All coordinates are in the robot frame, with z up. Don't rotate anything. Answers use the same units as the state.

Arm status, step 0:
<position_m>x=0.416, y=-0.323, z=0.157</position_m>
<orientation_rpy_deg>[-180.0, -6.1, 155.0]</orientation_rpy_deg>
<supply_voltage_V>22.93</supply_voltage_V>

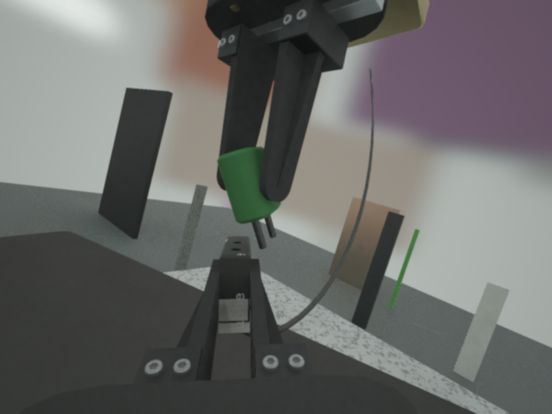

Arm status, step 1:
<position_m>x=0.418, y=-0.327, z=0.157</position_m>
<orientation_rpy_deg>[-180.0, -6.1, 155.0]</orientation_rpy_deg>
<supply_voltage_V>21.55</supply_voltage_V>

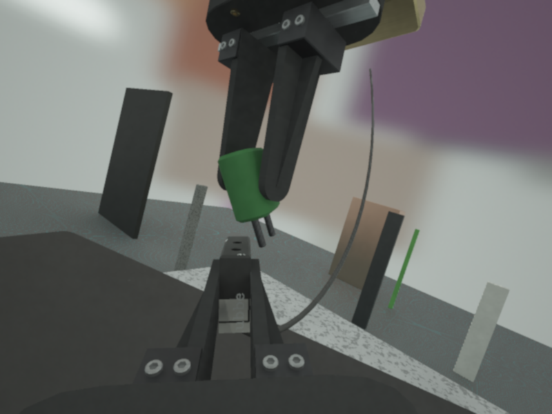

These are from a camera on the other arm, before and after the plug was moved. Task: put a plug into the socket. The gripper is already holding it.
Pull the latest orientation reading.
[-180.0, -6.1, 155.0]
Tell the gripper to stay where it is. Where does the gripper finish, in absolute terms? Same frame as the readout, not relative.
x=0.418, y=-0.327, z=0.157
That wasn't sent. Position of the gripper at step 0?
x=0.416, y=-0.323, z=0.157
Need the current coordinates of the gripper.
x=0.418, y=-0.327, z=0.157
